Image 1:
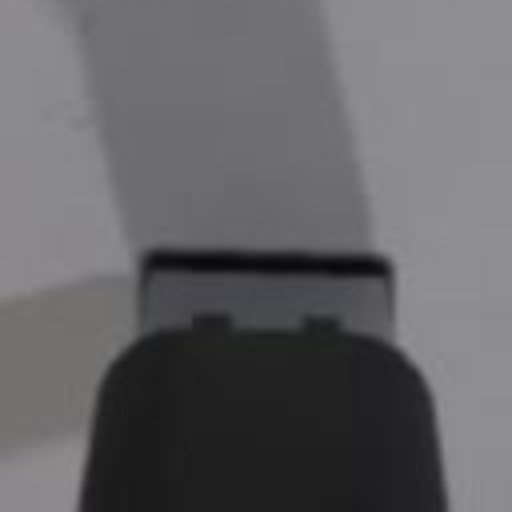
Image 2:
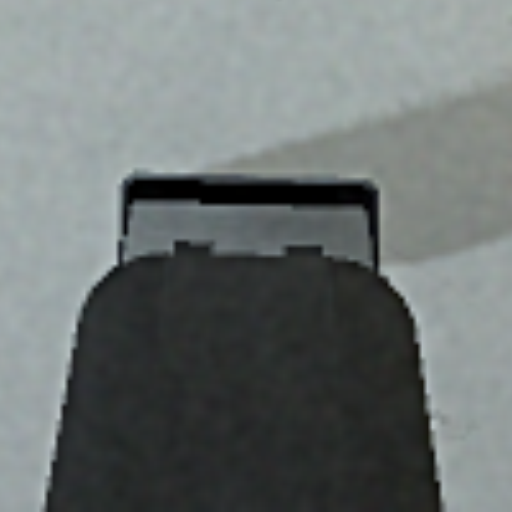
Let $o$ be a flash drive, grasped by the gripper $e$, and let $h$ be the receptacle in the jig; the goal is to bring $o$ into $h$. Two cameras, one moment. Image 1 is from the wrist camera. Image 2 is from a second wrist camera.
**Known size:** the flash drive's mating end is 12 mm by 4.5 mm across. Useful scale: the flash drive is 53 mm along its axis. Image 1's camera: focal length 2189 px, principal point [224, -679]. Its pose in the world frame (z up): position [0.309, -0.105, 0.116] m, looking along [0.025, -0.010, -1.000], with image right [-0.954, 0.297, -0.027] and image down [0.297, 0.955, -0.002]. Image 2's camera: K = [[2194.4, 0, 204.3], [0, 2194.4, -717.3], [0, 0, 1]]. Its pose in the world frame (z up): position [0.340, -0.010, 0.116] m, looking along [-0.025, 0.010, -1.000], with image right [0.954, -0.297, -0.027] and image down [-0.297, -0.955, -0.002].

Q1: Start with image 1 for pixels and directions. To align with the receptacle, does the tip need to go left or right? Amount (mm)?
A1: 0.0 mm

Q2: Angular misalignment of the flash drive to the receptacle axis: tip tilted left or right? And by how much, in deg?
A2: 0°

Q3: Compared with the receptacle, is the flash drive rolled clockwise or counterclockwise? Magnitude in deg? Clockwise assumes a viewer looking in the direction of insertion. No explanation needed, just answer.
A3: 0°

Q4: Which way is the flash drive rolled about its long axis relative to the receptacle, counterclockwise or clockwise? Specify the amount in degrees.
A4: 0°
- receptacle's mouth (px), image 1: [266, 305]
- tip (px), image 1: [266, 316]
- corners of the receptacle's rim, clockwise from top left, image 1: [143, 252], [390, 259], [389, 360], [142, 352]
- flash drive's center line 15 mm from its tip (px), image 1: [264, 470]
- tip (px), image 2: [248, 247]
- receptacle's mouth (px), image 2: [249, 232]
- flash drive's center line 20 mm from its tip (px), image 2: [244, 456]
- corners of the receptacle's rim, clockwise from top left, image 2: [126, 177], [373, 184], [372, 286], [124, 279]
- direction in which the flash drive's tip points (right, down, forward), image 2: [0.03, 0.00, 1.00]
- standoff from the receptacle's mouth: 1.5 mm
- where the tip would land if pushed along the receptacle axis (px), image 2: [248, 234]
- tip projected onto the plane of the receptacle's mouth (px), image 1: [266, 303]
